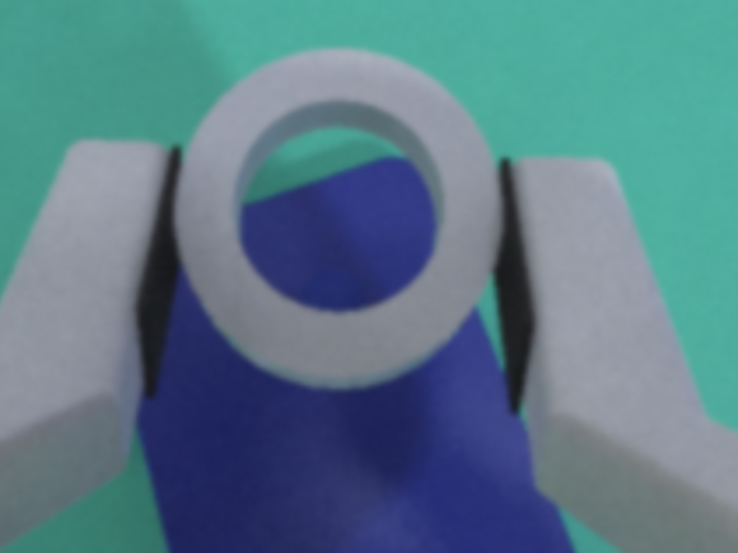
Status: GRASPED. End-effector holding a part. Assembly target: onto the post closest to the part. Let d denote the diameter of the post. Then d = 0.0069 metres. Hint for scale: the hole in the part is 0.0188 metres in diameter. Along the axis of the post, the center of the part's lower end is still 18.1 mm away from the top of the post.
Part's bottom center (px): (337,223)
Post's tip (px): (334,301)
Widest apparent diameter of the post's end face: 66 px
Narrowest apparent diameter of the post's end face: 63 px
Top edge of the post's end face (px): (334,269)
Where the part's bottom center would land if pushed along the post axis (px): (328,262)
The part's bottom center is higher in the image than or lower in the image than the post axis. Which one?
Higher
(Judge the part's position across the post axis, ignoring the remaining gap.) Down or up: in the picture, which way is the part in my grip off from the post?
up
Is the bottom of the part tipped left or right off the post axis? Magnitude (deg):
2.8 degrees right
